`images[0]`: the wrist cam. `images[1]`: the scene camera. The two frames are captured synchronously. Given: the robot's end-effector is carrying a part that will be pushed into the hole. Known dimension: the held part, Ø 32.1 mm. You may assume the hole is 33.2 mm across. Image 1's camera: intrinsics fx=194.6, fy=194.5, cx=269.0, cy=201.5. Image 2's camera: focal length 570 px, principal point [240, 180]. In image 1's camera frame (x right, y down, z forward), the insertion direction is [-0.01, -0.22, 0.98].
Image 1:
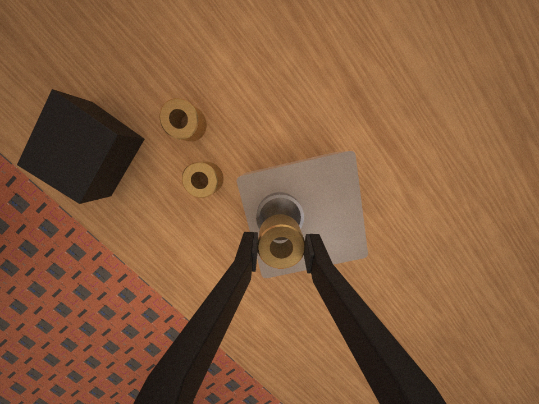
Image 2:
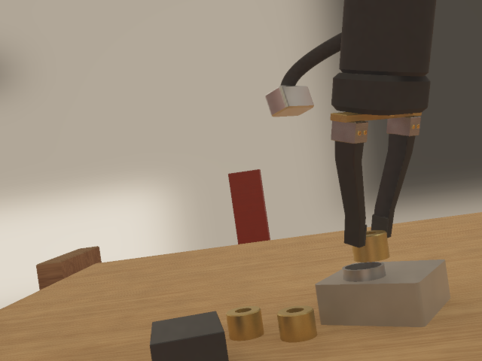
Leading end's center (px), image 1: [280, 234]
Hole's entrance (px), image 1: [280, 218]
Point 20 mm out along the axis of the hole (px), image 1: [281, 226]
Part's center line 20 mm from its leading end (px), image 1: [281, 245]
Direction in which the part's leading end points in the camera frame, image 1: [0.01, -0.24, 0.97]
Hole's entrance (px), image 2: [362, 265]
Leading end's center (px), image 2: [371, 258]
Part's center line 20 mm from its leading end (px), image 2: [368, 236]
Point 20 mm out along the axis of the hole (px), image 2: [359, 244]
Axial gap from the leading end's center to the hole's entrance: 7.2 mm
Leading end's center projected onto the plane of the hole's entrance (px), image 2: [372, 266]
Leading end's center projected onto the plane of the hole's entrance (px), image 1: [279, 230]

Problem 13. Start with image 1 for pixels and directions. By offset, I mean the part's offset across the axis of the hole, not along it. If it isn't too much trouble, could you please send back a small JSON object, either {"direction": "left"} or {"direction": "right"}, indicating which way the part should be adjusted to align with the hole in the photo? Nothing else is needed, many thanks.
{"direction": "right"}

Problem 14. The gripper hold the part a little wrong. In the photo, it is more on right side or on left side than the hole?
Left side

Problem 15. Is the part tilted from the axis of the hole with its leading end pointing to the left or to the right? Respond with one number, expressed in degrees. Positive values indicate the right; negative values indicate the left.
1

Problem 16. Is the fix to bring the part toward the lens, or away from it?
Toward the lens, 10.4 mm.

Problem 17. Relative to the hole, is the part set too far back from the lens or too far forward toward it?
Too far back from the lens, 10.4 mm.

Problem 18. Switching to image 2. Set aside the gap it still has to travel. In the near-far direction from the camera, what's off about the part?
It's too near the camera.

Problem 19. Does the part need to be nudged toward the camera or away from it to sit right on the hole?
Away from it
